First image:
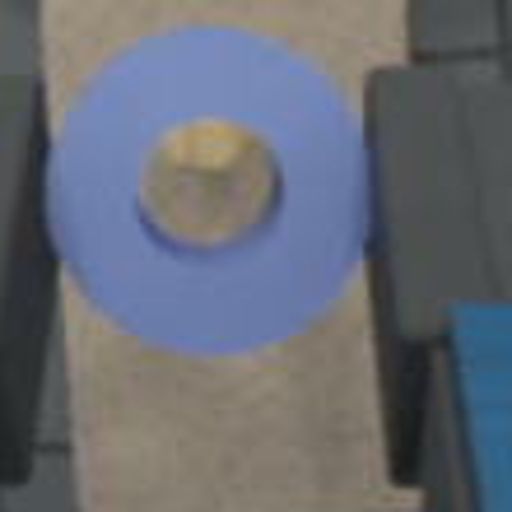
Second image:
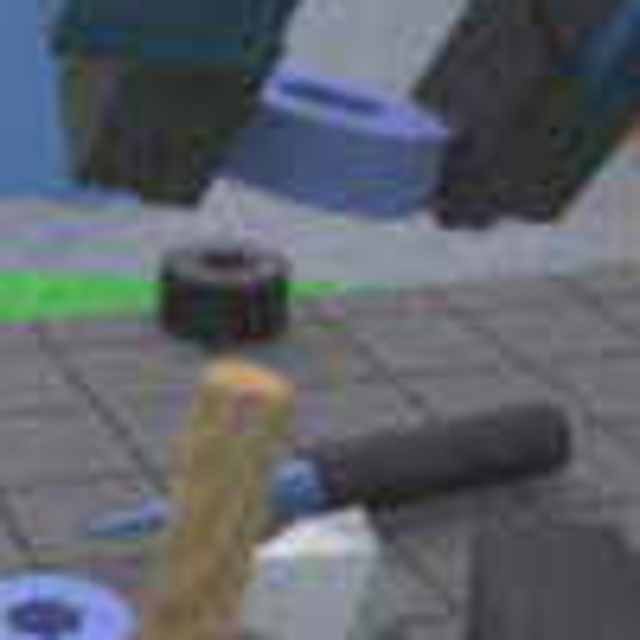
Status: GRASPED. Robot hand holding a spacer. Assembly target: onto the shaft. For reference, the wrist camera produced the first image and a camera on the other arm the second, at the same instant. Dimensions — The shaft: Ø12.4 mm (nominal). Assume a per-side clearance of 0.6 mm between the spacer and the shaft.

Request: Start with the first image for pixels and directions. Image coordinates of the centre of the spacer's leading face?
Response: (203, 175)
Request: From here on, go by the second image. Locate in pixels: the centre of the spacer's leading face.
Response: (306, 178)
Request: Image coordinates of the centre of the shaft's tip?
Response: (251, 378)
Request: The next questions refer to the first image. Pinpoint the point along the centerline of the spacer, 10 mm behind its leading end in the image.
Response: (209, 193)
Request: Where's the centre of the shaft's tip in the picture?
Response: (204, 124)
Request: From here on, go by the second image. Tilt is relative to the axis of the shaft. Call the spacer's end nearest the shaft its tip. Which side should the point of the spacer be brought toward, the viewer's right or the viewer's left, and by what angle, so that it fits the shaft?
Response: The viewer's right, 3°
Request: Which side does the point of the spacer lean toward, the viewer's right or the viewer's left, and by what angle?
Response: The viewer's left, 3°
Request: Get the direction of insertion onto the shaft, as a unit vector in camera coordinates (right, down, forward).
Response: [-0.17, 0.91, 0.37]
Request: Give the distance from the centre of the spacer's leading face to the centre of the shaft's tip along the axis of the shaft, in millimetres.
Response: 27
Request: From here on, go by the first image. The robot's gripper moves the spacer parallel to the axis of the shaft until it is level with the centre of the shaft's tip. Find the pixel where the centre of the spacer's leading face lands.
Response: (203, 139)
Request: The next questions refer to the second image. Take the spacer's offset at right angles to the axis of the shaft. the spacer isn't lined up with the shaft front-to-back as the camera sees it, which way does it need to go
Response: back, away from the camera
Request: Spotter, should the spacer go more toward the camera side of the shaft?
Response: No
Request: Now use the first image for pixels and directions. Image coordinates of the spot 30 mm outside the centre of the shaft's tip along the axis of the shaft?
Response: (203, 162)
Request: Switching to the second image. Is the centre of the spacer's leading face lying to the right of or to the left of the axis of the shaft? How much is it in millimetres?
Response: 1 mm right
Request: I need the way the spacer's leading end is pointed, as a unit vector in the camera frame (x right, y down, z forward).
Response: [-0.22, 0.91, 0.36]
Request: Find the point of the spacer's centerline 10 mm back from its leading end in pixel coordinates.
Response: (330, 98)
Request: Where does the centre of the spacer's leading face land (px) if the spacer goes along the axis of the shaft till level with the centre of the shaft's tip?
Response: (255, 383)
